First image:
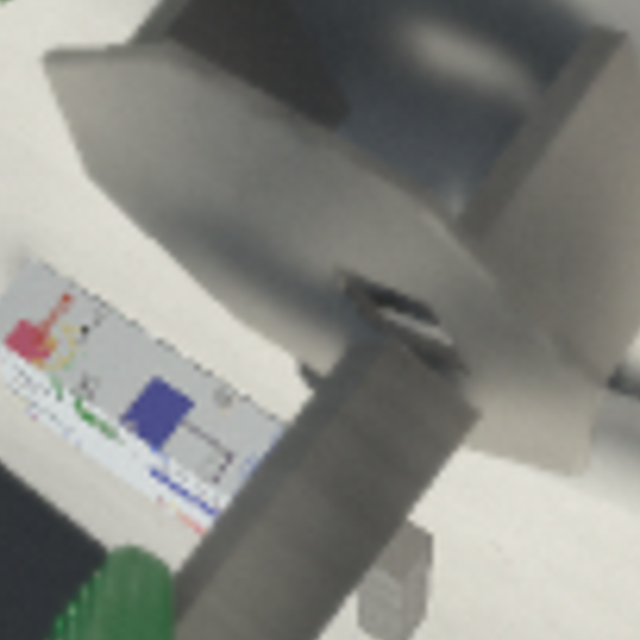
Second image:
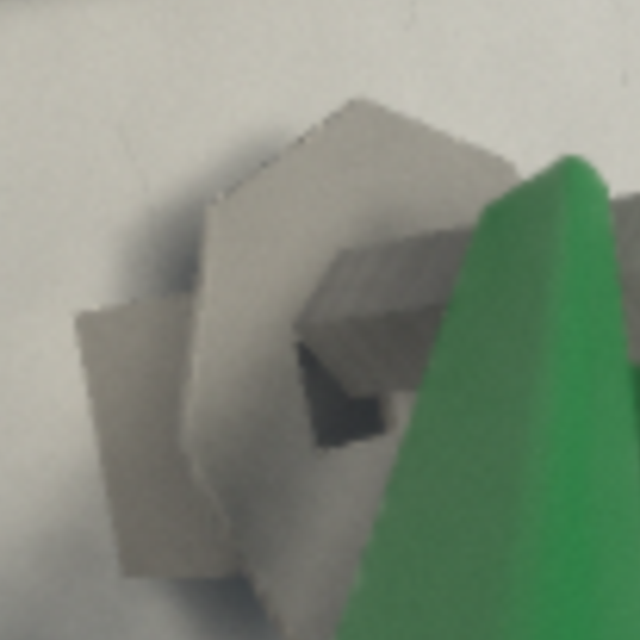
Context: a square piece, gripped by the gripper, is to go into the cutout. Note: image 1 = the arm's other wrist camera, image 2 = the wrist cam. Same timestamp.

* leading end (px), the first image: [415, 376]
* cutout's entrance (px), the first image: [398, 318]
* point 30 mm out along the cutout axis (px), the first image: [182, 623]
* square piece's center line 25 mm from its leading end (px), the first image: [234, 620]
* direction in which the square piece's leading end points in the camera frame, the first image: [0.61, -0.76, 0.22]
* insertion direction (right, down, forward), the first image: [0.58, -0.77, 0.25]
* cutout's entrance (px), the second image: [348, 388]
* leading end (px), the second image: [345, 323]
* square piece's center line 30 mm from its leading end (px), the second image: [600, 283]
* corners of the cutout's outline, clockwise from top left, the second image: [296, 342], [377, 324], [397, 430], [317, 454]
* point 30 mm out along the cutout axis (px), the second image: [592, 358]
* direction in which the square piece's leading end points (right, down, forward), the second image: [-0.79, 0.15, 0.59]
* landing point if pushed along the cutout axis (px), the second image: [332, 326]
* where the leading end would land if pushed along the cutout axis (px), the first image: [428, 358]
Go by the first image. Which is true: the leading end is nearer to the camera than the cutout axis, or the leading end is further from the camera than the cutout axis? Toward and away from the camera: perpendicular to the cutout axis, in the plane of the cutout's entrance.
further
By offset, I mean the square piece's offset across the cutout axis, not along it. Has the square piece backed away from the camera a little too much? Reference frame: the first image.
Yes
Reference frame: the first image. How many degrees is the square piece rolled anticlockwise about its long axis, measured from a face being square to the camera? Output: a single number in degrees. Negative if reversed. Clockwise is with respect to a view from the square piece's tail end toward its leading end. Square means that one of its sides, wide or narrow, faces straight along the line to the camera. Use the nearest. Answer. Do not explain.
-17
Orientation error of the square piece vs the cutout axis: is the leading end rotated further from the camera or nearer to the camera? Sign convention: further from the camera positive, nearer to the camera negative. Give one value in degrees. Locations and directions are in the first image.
-1
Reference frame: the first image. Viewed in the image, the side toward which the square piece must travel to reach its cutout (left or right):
Left
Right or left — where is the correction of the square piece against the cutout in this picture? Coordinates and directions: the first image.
Left
